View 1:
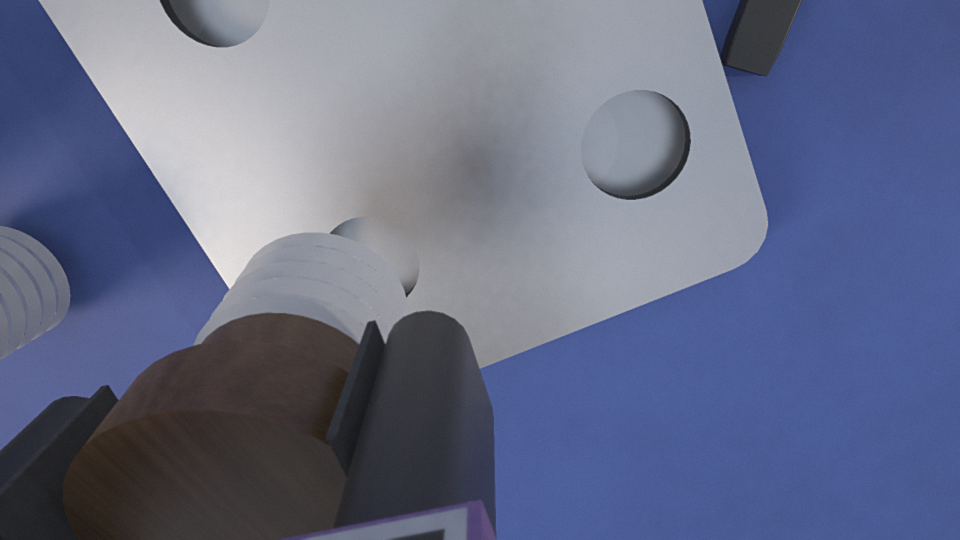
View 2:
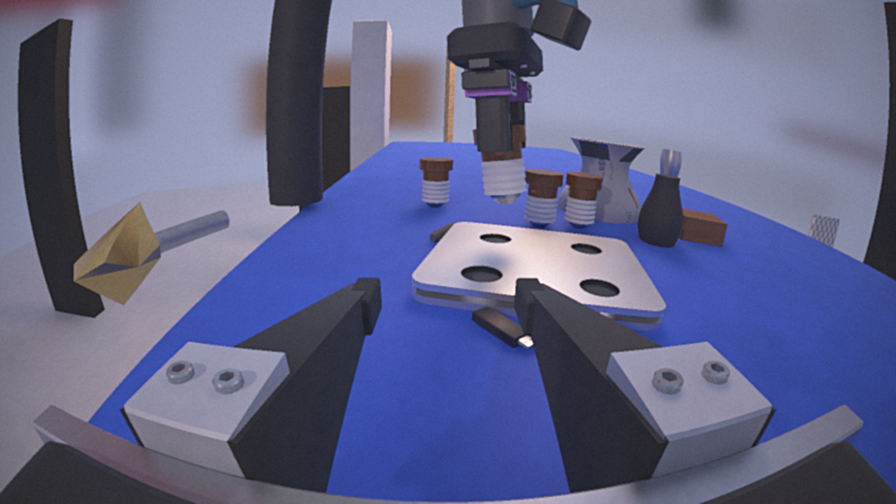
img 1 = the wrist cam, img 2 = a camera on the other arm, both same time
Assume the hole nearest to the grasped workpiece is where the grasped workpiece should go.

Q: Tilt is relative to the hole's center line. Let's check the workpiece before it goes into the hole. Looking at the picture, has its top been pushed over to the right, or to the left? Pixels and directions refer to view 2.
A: Left
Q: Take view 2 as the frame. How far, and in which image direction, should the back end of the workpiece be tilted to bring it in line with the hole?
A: 9° to the right
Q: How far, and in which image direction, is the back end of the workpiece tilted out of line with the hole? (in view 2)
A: 9° to the left
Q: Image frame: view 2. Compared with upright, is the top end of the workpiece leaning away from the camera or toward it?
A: away
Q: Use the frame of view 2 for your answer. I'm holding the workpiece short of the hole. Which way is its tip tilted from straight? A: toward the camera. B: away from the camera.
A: A
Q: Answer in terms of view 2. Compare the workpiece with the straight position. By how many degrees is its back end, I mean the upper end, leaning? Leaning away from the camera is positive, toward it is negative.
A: +2°
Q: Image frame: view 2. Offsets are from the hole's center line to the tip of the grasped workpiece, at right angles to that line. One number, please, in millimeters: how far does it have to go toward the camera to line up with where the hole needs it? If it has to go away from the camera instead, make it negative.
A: -3 mm
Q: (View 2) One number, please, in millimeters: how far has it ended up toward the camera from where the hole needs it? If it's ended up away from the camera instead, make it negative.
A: +3 mm
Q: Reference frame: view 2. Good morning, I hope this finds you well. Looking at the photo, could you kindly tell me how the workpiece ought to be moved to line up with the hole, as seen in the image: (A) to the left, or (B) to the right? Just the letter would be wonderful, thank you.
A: A
